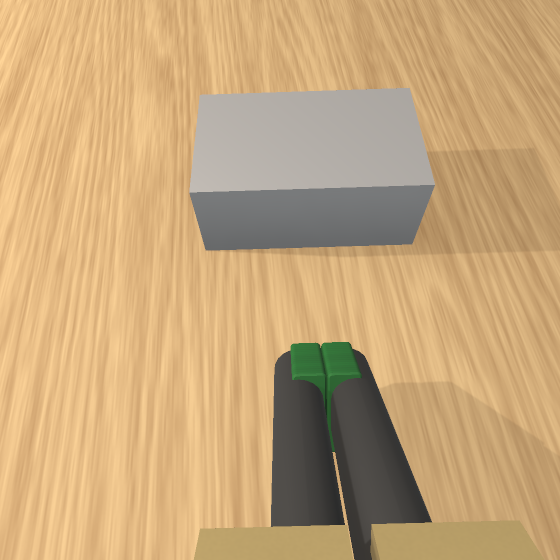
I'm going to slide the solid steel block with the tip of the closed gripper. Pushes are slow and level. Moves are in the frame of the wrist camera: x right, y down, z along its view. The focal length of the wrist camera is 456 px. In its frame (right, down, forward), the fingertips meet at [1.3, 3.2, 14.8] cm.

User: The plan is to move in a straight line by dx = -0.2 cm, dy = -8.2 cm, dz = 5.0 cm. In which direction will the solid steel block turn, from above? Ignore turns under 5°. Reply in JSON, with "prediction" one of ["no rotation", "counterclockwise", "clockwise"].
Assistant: {"prediction": "no rotation"}

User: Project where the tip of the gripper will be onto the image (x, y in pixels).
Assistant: [305, 163]

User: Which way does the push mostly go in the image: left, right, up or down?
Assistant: up

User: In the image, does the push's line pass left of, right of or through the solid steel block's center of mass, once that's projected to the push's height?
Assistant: Through it

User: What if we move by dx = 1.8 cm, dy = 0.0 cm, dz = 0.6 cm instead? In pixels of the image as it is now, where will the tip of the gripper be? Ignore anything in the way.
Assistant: [371, 374]
